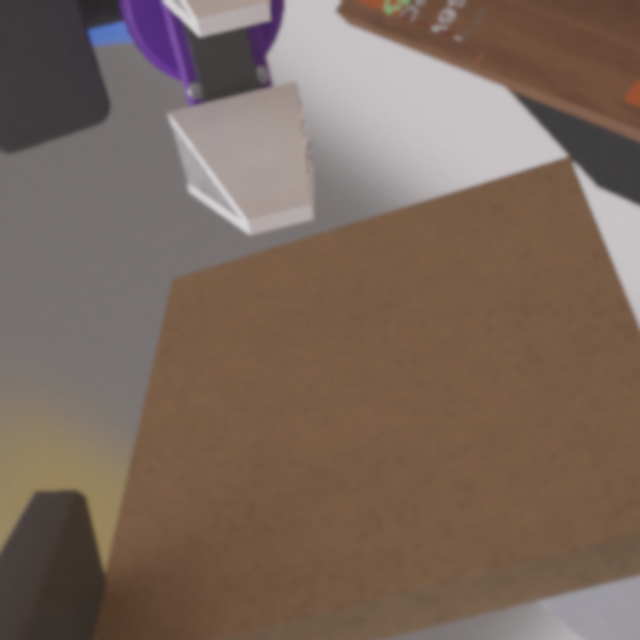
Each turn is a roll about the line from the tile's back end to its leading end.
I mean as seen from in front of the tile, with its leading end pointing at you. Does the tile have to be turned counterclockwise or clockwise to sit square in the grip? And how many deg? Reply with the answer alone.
16 degrees counterclockwise
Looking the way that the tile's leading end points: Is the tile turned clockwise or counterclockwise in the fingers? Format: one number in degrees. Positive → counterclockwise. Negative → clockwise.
16
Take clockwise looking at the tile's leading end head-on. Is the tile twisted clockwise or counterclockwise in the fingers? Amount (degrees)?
16 degrees clockwise
